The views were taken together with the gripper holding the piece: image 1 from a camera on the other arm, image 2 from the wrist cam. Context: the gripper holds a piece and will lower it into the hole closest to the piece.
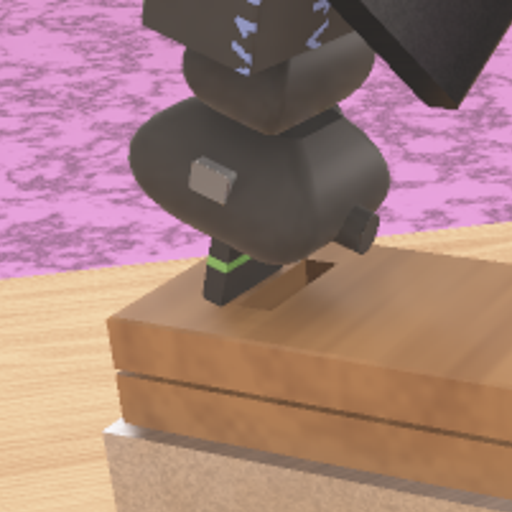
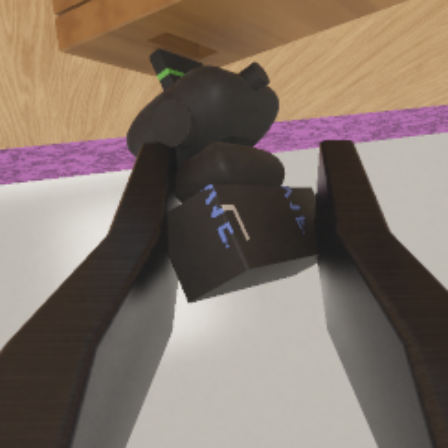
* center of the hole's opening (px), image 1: (288, 283)
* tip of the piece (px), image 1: (243, 283)
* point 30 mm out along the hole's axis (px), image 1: (265, 8)
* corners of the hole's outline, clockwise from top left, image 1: (236, 305), (305, 258), (337, 263), (271, 311)
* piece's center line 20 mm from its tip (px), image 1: (272, 119)
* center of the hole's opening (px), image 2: (184, 46)
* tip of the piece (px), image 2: (176, 59)
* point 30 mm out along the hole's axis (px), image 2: (210, 205)
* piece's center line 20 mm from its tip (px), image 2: (217, 148)
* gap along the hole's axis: 1 mm
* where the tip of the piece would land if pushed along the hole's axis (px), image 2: (176, 56)
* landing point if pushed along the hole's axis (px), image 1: (244, 287)
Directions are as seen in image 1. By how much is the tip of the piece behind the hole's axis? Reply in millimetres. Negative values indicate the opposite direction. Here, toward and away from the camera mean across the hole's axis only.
0
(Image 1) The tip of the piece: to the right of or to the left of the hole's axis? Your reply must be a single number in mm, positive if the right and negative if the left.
-5
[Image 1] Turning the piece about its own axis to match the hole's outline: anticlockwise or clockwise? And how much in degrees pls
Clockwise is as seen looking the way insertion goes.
1° anticlockwise
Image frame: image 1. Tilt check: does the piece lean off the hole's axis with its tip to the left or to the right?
left
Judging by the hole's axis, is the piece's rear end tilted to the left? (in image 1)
no
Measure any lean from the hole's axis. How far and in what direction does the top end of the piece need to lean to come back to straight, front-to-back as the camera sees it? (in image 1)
9° away from the camera
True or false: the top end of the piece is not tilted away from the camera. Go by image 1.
True
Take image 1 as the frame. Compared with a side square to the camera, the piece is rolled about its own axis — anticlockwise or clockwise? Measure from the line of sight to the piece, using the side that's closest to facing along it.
clockwise
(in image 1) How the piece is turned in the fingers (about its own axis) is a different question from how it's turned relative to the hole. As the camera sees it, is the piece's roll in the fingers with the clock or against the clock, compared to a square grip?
against the clock
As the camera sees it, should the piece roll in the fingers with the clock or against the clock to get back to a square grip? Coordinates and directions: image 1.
with the clock
